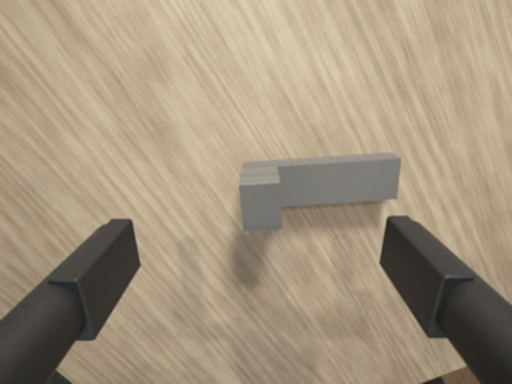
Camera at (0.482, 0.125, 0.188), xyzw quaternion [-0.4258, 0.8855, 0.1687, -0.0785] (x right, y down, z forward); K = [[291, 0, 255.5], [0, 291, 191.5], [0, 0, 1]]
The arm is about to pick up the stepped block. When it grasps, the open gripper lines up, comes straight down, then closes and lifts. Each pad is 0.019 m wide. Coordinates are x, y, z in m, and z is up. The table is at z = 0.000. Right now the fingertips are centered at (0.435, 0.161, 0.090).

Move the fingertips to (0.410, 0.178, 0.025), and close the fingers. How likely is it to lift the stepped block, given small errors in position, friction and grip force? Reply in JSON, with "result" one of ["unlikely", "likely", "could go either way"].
{"result": "could go either way"}
